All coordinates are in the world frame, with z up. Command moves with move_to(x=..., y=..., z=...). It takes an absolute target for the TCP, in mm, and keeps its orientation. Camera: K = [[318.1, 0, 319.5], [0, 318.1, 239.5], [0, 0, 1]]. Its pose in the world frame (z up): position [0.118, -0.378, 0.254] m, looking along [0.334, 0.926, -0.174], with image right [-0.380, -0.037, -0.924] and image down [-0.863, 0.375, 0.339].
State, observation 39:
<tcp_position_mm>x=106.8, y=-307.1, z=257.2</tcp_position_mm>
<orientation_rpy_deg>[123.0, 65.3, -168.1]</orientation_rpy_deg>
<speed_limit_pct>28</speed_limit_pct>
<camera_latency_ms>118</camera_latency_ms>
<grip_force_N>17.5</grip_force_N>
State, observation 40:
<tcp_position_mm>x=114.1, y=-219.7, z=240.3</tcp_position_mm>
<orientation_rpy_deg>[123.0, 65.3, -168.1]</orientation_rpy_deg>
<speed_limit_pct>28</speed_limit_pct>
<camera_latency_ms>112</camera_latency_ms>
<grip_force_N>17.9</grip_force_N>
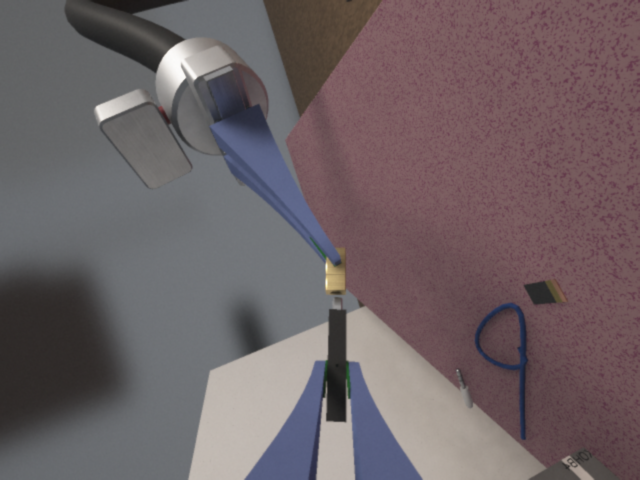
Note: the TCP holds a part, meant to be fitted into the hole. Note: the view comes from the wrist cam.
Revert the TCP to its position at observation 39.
move_to(x=106.8, y=-307.1, z=257.2)
